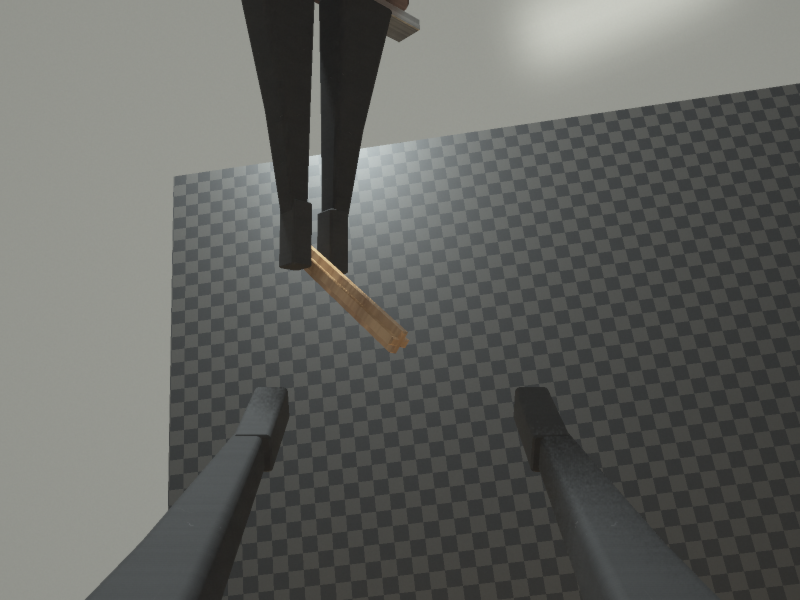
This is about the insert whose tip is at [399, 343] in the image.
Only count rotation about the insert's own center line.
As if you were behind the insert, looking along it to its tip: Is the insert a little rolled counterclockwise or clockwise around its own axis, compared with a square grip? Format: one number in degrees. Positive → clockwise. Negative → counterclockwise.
-7

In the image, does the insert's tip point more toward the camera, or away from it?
Toward

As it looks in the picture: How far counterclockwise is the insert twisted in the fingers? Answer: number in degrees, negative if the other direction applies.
-7
